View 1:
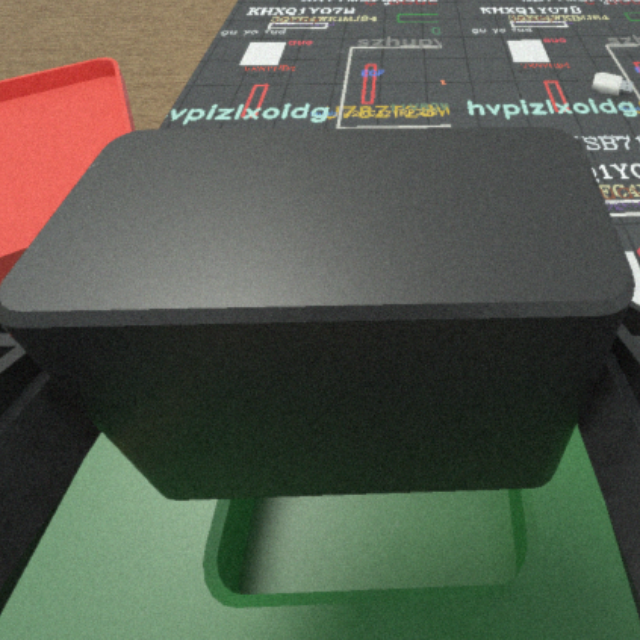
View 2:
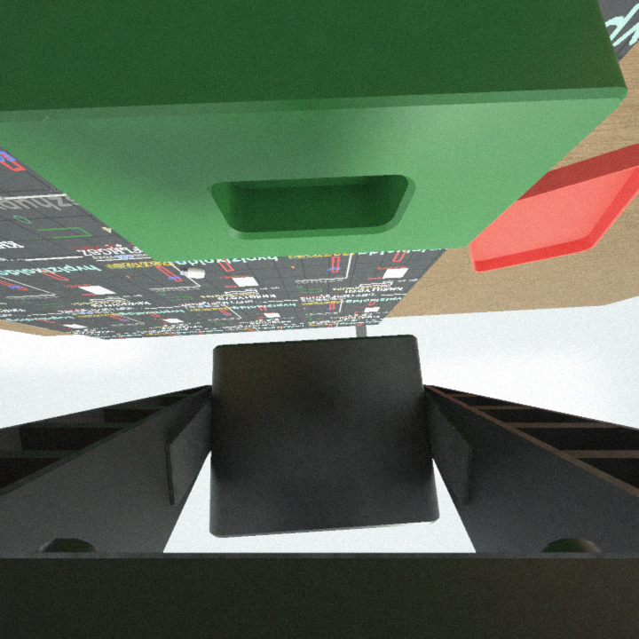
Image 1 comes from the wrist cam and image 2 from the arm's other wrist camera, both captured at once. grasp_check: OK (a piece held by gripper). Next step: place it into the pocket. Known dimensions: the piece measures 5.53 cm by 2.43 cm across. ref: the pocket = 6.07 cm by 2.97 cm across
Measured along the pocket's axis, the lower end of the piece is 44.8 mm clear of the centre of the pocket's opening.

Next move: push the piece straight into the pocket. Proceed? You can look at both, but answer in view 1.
Yes. It's lined up and straight, so guide it straight in.
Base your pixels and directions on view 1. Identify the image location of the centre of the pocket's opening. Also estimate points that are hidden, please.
[377, 488]
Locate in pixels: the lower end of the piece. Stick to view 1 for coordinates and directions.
[366, 398]
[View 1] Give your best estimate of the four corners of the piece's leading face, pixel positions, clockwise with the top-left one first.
[213, 330], [526, 323], [555, 482], [156, 495]
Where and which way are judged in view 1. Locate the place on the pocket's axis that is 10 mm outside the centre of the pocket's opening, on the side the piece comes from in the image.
[374, 471]
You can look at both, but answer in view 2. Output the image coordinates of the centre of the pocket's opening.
[311, 212]
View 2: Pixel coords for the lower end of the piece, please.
[315, 344]
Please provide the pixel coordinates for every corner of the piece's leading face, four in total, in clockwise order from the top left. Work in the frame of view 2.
[212, 345], [416, 333], [394, 344], [236, 353]
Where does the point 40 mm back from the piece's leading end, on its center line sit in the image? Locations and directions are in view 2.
[323, 491]
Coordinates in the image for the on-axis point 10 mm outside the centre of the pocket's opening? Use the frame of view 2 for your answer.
[312, 239]
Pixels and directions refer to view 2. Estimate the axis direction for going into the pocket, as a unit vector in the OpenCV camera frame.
[-0.05, -0.98, 0.21]
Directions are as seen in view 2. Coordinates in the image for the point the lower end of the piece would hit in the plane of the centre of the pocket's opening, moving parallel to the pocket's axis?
[308, 210]
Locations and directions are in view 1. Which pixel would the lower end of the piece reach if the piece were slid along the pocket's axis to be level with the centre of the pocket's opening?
[380, 494]
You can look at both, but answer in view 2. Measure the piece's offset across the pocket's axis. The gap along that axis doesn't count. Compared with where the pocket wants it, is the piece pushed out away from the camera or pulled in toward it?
Pulled in
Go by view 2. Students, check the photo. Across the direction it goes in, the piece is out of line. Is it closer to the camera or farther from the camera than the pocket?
Closer
